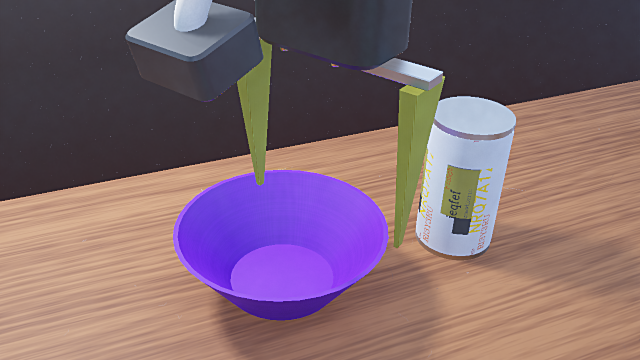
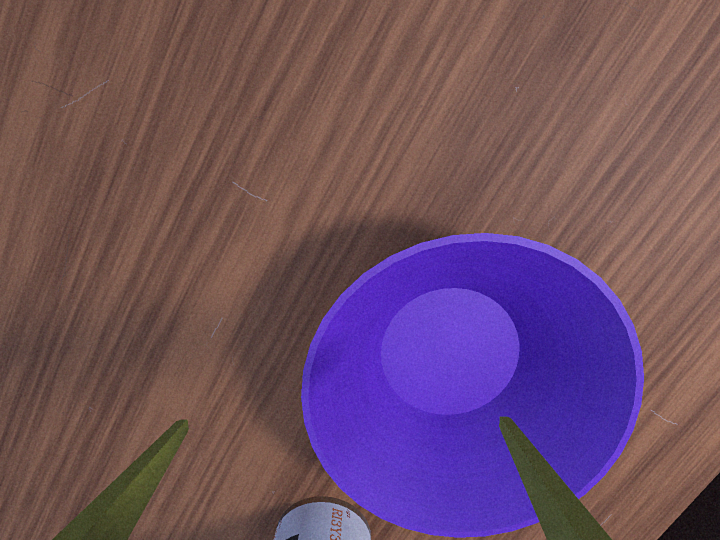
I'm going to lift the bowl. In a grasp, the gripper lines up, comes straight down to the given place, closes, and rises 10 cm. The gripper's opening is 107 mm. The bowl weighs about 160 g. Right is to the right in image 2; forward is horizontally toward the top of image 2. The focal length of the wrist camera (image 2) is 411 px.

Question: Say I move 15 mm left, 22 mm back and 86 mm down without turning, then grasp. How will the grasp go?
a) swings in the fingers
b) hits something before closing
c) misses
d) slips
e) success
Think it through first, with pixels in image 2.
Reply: Open fingertips: (230, 364) and (421, 362)
Their height above the table: 22 mm
Way in: clear.
The fingers overlap it by 32 mm from their tips.
Width at the pads: 27 mm
Once gripped, the pads press on it about 20° from head-on.
Weight: about 160 g
Center of mass: (456, 369), 69 mm horizontally from the middle of where it's gripped
That's more twist than the pads can resist.
Answer: a

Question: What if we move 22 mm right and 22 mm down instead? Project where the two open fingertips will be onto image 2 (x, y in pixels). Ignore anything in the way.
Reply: (267, 390) and (538, 387)

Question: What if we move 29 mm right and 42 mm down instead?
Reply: (292, 366) and (535, 363)

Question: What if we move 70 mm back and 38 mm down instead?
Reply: (236, 504) and (461, 503)

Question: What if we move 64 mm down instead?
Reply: (242, 345) and (458, 342)
